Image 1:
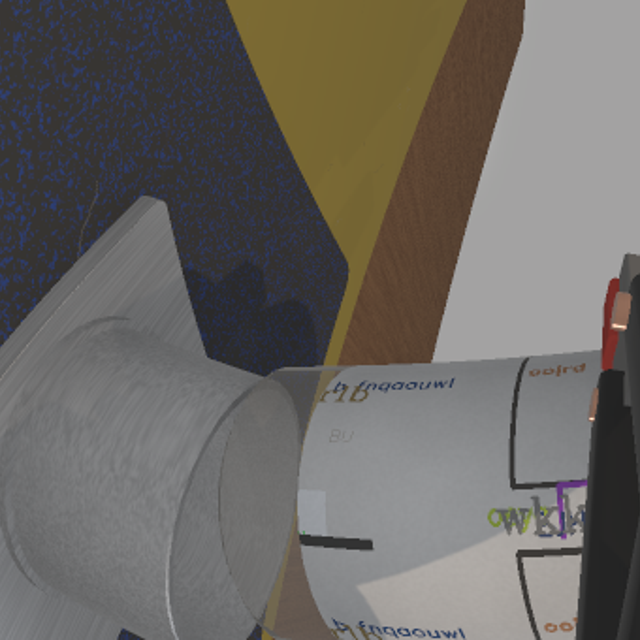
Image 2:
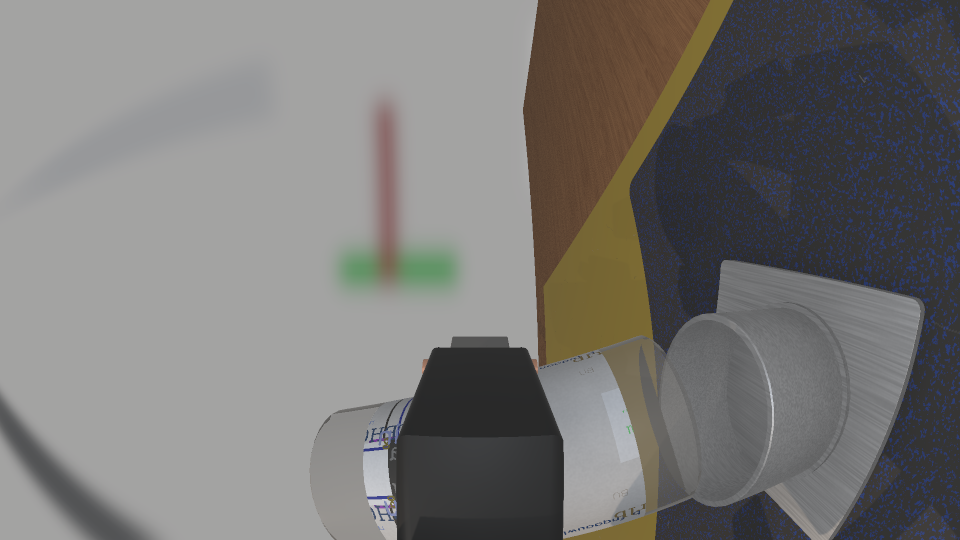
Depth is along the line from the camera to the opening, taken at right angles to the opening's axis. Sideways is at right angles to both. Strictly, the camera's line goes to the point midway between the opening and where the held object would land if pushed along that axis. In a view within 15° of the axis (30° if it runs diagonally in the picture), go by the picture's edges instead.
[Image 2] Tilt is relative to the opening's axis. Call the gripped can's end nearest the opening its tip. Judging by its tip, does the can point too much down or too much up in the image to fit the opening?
up
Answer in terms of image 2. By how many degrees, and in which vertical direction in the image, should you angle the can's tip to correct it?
11.4° down
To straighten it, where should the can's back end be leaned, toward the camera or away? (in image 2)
It should be leaned toward the camera.
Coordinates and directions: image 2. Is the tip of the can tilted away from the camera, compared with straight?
No
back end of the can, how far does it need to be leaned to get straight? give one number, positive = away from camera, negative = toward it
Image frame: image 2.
-14.5°
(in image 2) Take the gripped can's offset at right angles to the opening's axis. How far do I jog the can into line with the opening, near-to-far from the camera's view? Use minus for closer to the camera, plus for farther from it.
-7.9 mm
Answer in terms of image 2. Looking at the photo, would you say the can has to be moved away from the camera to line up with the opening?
No
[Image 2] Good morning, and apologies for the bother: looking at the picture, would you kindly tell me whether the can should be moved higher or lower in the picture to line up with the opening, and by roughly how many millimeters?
Lower, by 1.0 mm
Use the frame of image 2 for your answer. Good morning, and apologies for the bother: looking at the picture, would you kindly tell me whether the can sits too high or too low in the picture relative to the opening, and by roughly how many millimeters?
Too high, by 1.0 mm
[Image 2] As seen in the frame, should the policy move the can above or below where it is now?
Below
